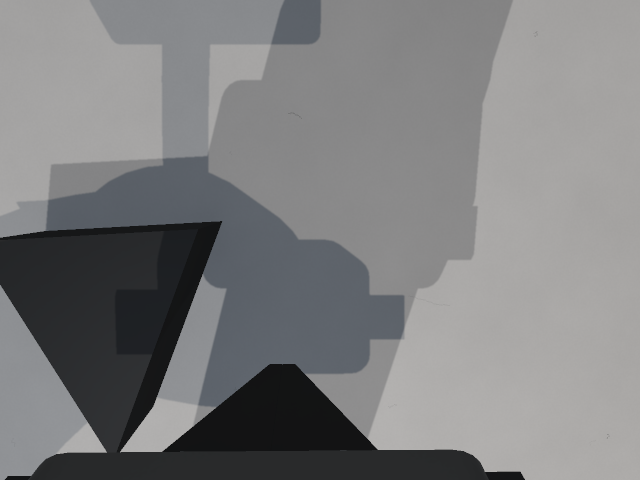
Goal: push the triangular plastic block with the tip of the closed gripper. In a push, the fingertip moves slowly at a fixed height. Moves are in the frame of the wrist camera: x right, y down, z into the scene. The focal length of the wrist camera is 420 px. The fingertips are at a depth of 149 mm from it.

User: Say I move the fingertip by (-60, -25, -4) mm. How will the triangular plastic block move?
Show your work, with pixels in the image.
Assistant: The push goes from (282, 372) to (106, 304).
In the image, it goes mostly left.
The center of mass is at (120, 299). Projected to the push's height, it's at (109, 305).
The push's line passes through the center of mass.
Pushing left, through the center of mass, slides it with almost no turn.
Answer: It slides along with almost no turn.

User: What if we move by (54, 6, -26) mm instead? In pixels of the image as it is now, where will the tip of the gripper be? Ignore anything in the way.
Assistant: (460, 420)

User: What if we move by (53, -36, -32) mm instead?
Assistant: (460, 278)

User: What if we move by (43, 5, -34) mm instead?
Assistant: (426, 427)
